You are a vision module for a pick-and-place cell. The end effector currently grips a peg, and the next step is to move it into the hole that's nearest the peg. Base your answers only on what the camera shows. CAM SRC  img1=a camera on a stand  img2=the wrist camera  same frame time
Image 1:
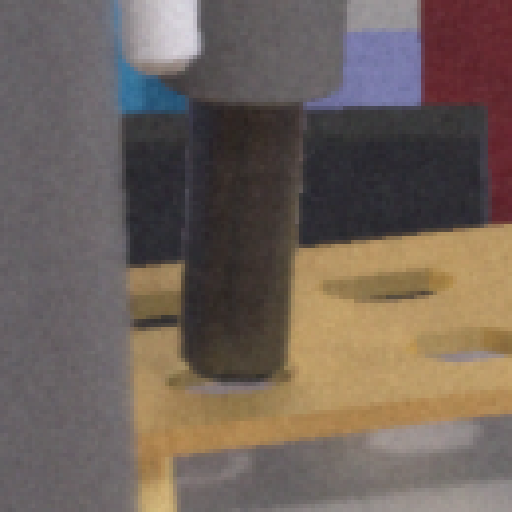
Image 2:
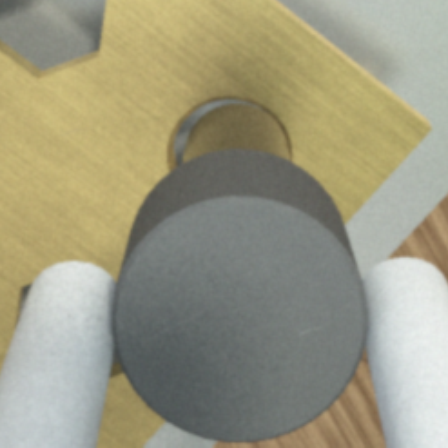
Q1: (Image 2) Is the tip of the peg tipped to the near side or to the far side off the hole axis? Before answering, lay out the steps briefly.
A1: Tip at [236, 149]
50 mm back along its center line: [239, 300]
If it were straight, that would be at [237, 360]
The difference has a component of 57.4 px to the near side
At about 9.3 px/mm, that's 57.4 / 9.3 = 6.2 mm
Its tail end leans asin(6.2 / 50) = 7° that way, so its tip points to the far side
Answer: far side
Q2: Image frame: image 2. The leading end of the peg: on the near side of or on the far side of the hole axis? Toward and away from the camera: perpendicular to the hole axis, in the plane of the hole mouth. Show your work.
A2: Image 2: tip at [236, 149], hole at [229, 155]
Image 1: tip at [233, 370], hole at [230, 373]
Let g be the gap along the axis, d the offset away from image 2's camera, and s the offset to the right in image 2
s ≈ 1.0 mm
In image 2 it looks -0.8 mm out along the axis: 0.4 g + 0.91 d - 0.01 s = -0.8
In image 1 it looks 0.4 mm out along the axis: 0.96 g + 0.16 d - 0.22 s = 0.4
Solving: g = 0.9 mm, d = -1.2 mm
Answer: near side
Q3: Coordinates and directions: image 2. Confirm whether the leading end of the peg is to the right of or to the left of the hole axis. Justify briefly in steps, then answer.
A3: Tip at [236, 149], hole at [229, 155]
Gap along the axis ≈ 0.8 mm
Pushed straight in, it lands at [236, 147]
Its miss has a component of 6.6 px right
Scale that way ≈ 6.9 px/mm
Offset = 6.6 / 6.9 = 1.0 mm
Answer: right
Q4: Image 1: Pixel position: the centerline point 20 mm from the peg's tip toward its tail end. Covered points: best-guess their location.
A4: [241, 225]
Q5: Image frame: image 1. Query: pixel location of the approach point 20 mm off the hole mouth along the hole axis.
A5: [222, 225]
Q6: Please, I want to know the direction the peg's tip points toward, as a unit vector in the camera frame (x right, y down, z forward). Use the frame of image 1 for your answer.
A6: [-0.04, 0.90, 0.42]
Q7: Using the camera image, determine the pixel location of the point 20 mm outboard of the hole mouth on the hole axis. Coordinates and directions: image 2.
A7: [229, 221]
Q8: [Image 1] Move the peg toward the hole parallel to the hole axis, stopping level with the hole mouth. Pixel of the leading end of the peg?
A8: [233, 376]
